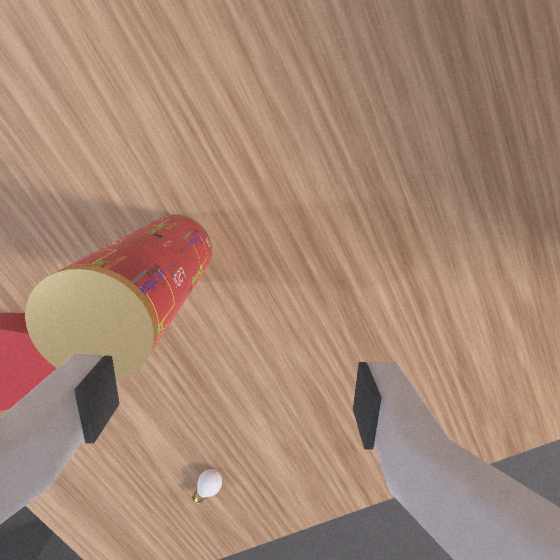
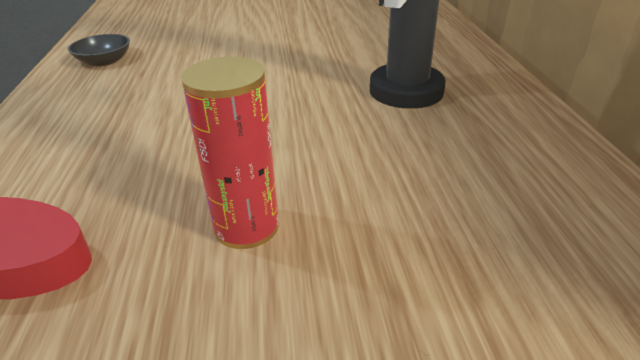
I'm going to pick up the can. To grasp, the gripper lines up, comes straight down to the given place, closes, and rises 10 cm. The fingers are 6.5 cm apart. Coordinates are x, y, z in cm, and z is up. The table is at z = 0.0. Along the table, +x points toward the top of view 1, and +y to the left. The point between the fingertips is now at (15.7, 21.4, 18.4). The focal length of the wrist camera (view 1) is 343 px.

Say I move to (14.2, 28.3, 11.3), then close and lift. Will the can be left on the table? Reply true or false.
false

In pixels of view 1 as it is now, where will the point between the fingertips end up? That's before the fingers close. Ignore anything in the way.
(113, 317)

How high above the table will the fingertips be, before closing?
11.3 cm

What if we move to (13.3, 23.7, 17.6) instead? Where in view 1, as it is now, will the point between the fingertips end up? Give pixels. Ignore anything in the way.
(171, 429)

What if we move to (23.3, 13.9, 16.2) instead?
(526, 81)

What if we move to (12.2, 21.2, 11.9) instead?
(260, 358)

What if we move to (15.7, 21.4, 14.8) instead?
(247, 322)

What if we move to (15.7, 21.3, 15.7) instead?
(248, 333)

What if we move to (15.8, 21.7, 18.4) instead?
(224, 380)

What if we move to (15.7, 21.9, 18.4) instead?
(217, 382)

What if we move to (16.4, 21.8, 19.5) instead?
(212, 385)
